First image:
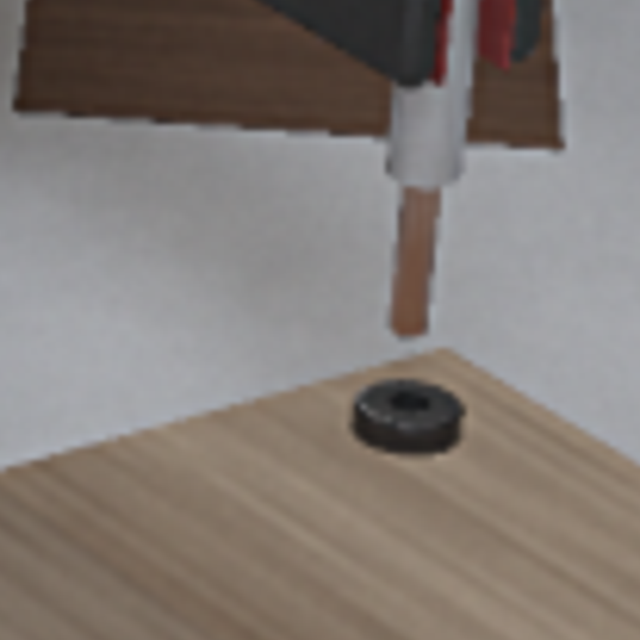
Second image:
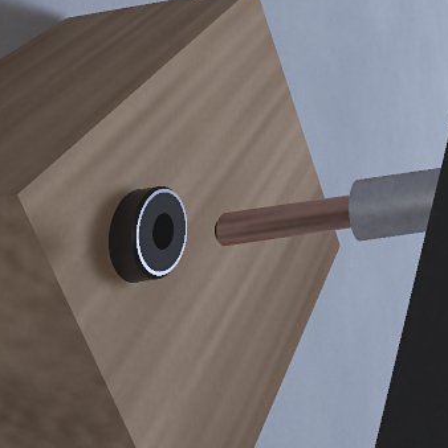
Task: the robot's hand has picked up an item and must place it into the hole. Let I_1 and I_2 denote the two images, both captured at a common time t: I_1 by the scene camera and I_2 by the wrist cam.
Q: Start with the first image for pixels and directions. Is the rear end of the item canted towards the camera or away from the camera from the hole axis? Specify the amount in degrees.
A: Towards, 2°

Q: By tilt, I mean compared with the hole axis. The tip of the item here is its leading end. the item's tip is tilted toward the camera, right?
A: no

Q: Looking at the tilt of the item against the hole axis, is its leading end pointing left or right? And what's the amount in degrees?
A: 0°

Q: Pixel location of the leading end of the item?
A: x=407, y=332

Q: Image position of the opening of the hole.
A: x=409, y=402

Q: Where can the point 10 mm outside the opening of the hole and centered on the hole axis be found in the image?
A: x=418, y=312

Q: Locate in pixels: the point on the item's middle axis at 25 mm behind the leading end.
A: x=430, y=107

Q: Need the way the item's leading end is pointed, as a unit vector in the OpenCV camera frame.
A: [-0.01, 0.86, 0.51]

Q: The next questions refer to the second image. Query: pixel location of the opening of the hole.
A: x=163, y=231

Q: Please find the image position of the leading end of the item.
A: x=220, y=230

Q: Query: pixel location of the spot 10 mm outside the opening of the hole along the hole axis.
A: x=237, y=219

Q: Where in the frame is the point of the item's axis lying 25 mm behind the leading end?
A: x=413, y=202

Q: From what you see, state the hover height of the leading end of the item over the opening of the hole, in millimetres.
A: 7.7 mm

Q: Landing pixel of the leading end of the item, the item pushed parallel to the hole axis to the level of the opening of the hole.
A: x=162, y=238

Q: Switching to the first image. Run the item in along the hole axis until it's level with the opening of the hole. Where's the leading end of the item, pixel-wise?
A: x=399, y=401

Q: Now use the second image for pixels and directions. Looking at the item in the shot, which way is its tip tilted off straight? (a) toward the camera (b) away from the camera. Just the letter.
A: a

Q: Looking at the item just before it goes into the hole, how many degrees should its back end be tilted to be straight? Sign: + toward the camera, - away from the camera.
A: +2°

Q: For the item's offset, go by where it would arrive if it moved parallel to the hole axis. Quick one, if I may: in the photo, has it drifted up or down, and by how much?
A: Down, 0.9 mm

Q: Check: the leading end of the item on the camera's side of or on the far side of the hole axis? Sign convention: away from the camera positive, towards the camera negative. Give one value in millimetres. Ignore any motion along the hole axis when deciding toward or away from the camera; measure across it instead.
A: -0.1
